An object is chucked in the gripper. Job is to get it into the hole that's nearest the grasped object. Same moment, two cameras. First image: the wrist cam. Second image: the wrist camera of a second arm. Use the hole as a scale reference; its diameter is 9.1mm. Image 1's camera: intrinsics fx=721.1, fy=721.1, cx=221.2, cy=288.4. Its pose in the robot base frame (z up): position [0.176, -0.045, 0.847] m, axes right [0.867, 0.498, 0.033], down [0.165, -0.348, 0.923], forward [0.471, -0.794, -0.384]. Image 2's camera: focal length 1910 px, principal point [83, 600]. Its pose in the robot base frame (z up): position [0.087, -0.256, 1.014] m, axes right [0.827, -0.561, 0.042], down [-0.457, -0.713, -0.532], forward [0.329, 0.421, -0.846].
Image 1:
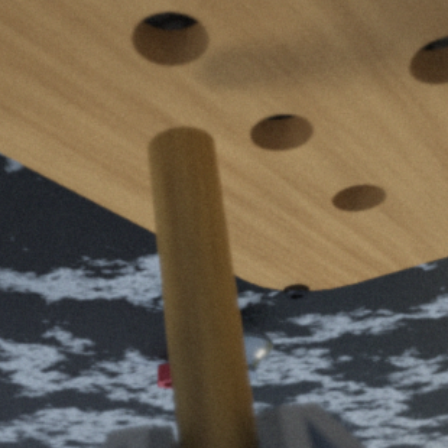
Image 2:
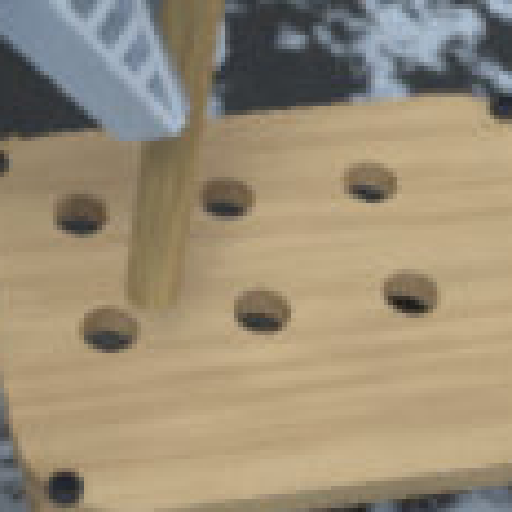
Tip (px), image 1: [181, 147]
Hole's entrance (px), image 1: [170, 40]
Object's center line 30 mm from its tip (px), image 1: [211, 390]
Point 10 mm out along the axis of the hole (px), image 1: [171, 110]
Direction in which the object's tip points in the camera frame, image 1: [-0.13, -0.91, 0.39]
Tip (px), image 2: [151, 292]
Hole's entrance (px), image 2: [109, 329]
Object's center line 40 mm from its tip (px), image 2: [182, 70]
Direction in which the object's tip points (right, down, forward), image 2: [-0.07, 0.60, 0.79]
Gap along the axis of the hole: 10.9 mm
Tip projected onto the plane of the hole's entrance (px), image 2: [146, 339]
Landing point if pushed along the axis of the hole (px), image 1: [180, 73]

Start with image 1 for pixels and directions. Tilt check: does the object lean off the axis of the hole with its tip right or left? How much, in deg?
Left, 5°

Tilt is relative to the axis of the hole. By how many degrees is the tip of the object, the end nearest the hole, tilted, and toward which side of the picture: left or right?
5° to the left

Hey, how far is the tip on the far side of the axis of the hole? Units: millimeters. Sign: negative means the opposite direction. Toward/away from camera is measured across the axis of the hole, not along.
5.8

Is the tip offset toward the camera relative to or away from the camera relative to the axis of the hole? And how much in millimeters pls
Away, 5.8 mm

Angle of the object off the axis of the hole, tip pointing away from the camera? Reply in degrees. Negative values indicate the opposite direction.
1
